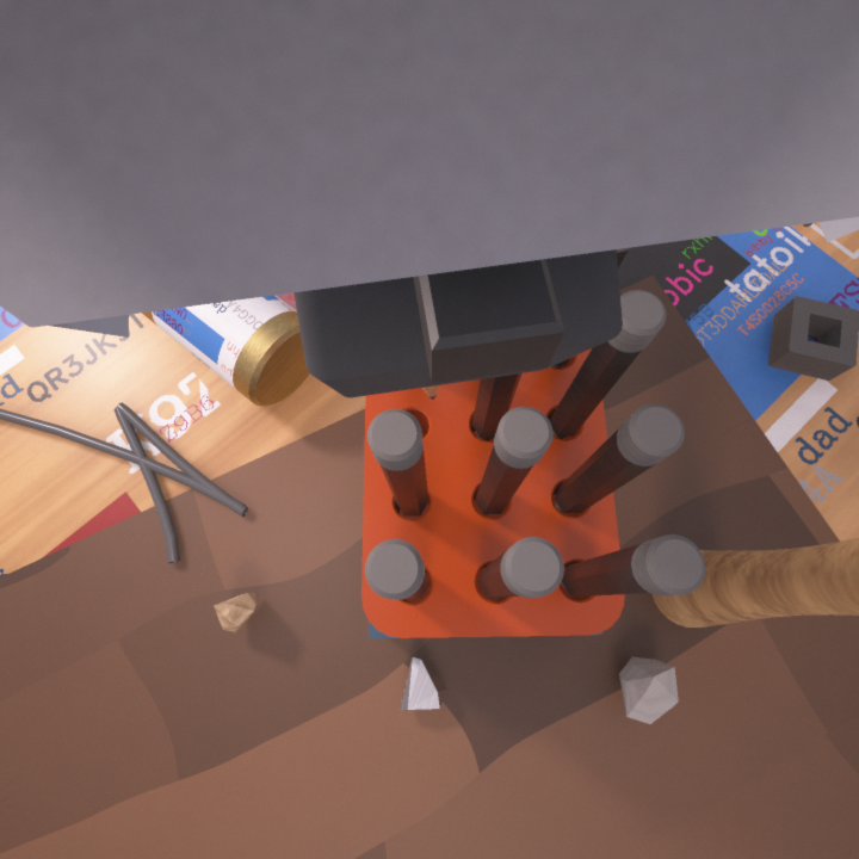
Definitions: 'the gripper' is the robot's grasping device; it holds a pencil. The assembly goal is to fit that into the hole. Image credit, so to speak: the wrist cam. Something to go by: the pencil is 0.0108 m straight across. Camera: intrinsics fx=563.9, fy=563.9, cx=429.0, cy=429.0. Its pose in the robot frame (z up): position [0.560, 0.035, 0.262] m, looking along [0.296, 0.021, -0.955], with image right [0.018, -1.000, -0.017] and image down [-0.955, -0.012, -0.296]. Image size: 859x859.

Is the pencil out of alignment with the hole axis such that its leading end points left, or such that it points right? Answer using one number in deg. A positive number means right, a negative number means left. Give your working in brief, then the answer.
Leading end at (432, 398)
10 mm back along its center line: (431, 387)
If it were straight, that would be at (432, 385)
The difference has a component of 1.1 px left
At about 3.53 px/mm, that's 1.1 / 3.53 = 0.3 mm
Its rear end leans asin(0.3 / 10) = 2° that way, so its leading end points right
Final answer: 2
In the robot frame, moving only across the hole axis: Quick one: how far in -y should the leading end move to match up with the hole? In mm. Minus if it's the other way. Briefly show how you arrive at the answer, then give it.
Move right ≈ -7.4 mm, along [0.11, -0.99, 0.00]
Move away from the camera ≈ -0.9 mm, along [0.99, 0.11, 0.00]
y: -7.4 × -0.99 + -0.9 × 0.11 = 7.2 mm
Final answer: -7.2
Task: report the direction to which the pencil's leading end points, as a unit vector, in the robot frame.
[0.04, -0.03, -1.00]
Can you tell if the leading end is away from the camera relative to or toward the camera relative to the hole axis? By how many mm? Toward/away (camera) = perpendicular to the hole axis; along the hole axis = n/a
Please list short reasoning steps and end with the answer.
Leading end at (432, 398), hole at (411, 425)
Gap along the axis ≈ 21.9 mm
Pushed straight in, it lands at (433, 420)
Its miss has a component of 2.6 px away from the camera
Scale that way ≈ 2.82 px/mm
Offset = 2.6 / 2.82 = 0.9 mm
Final answer: Away, 0.9 mm
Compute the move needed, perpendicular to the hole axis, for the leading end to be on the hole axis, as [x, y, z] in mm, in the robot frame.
[-1.7, 7.2, 0.0]
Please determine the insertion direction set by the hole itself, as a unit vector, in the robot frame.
[0.00, 0.00, -1.00]
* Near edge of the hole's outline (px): (413, 442)
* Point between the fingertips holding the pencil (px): (415, 262)
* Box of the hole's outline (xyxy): [394, 408, 429, 442]
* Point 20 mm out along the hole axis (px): (408, 405)
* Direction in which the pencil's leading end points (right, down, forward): [0.05, 0.26, 0.96]
